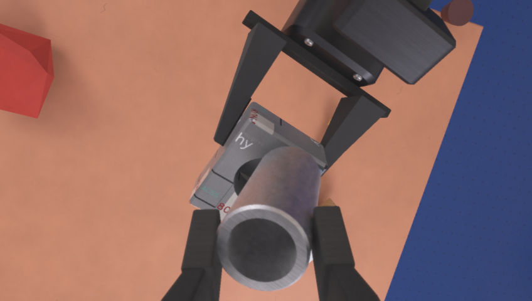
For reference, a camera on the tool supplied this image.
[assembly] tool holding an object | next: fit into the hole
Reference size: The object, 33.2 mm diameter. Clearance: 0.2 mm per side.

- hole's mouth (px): [263, 184]
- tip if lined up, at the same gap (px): [263, 193]
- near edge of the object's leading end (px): [290, 146]
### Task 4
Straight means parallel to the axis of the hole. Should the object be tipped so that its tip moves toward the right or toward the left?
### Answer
Its tip should move toward the left.
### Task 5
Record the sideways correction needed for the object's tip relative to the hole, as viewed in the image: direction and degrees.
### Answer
Left, 9°
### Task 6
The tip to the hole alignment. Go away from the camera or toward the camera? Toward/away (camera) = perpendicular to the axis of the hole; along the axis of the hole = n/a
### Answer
away
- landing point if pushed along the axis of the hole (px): [288, 169]
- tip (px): [288, 177]
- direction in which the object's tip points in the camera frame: [0.18, -0.28, 0.94]
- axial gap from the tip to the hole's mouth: 8 mm
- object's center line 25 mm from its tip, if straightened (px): [289, 206]
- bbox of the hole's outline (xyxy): [233, 158, 294, 209]
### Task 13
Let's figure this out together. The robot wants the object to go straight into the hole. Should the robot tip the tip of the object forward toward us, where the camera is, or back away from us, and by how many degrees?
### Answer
Forward toward us, 12 degrees.
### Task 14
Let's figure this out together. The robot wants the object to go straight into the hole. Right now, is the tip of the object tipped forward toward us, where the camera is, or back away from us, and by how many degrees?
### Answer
Back away from us, 12 degrees.
